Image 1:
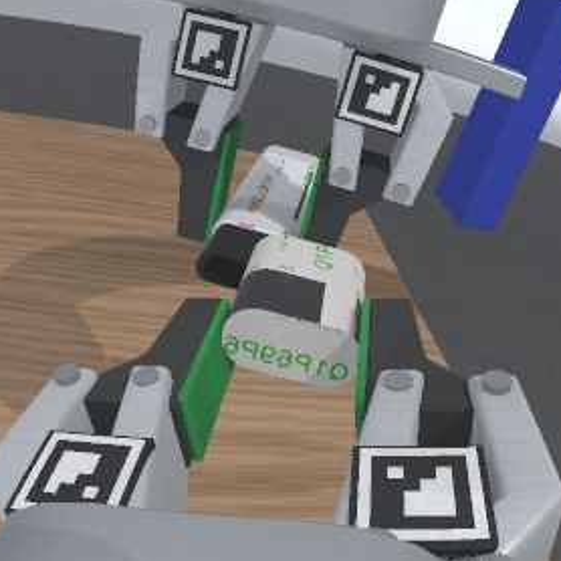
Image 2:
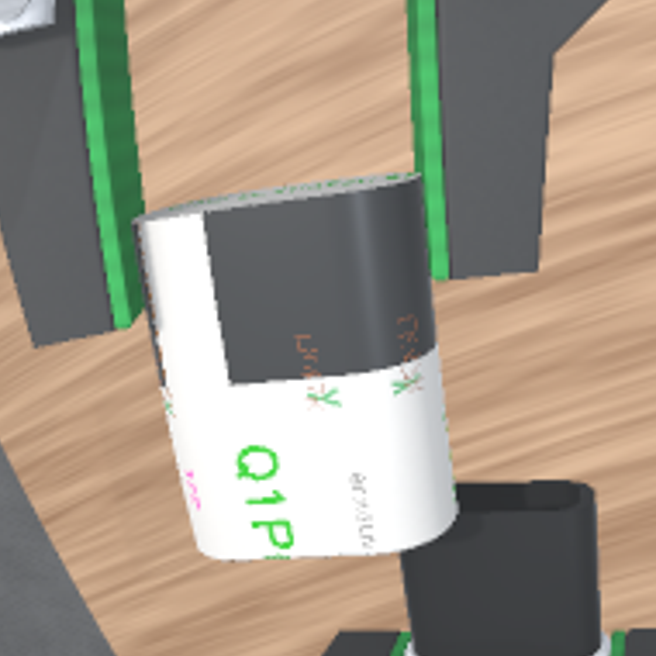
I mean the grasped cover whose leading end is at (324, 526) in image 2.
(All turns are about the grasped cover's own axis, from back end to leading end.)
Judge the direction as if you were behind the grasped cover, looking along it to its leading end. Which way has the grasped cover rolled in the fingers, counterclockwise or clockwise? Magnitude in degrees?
Clockwise, 18°
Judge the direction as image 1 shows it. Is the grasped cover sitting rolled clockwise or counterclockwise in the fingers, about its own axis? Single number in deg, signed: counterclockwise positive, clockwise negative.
-18
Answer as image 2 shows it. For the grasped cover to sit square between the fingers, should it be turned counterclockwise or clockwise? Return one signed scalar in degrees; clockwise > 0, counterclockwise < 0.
-18
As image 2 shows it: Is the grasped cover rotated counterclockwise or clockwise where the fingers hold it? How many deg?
Clockwise, 18°
